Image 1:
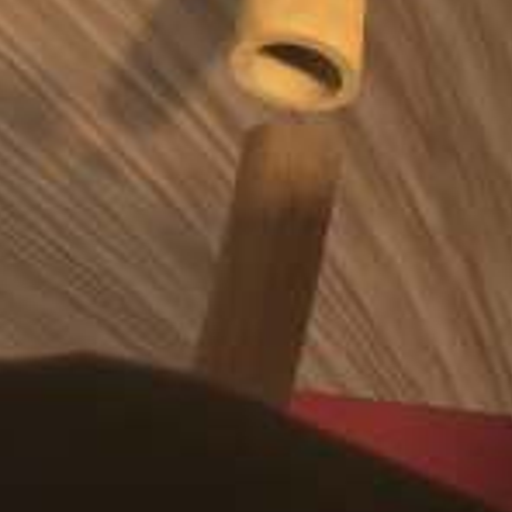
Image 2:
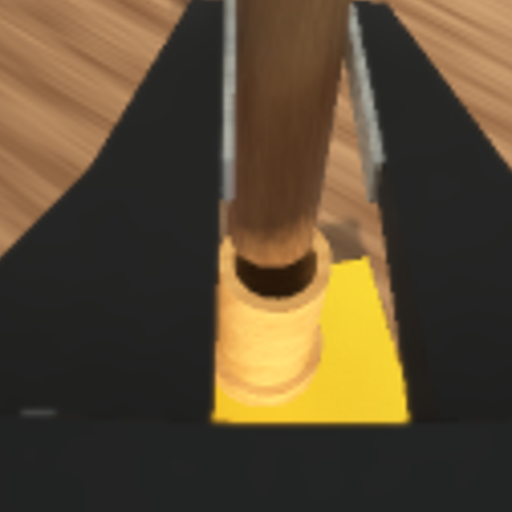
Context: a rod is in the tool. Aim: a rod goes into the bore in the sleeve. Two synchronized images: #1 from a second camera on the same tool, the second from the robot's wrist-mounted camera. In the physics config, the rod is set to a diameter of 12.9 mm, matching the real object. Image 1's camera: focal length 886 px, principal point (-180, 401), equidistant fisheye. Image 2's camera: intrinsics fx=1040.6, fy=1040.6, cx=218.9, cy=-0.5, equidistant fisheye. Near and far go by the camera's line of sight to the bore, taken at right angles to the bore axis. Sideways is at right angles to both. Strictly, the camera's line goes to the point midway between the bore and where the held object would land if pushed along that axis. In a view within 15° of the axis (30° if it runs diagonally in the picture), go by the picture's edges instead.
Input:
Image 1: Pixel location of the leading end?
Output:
(292, 148)
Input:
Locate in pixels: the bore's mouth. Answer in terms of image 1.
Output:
(294, 73)
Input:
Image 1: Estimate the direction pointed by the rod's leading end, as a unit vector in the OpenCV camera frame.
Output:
[0.33, -0.94, 0.05]
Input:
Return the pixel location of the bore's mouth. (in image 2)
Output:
(275, 261)
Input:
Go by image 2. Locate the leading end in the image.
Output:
(271, 228)
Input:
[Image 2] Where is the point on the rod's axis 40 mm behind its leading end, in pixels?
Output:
(288, 56)
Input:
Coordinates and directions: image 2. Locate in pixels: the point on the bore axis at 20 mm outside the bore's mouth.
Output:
(283, 200)
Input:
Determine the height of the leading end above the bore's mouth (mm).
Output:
11 mm
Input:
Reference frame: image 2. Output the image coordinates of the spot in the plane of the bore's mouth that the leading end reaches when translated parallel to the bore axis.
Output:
(267, 261)
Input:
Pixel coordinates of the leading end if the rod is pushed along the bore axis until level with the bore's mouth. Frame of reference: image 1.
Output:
(302, 78)
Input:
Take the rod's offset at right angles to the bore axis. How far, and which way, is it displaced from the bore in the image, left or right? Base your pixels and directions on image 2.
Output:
1 mm left
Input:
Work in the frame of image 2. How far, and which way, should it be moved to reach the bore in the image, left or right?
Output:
1 mm right
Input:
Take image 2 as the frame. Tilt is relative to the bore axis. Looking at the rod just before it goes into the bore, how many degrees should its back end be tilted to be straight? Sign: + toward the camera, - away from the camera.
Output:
+3°
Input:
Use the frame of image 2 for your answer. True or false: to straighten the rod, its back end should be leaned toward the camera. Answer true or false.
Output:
true
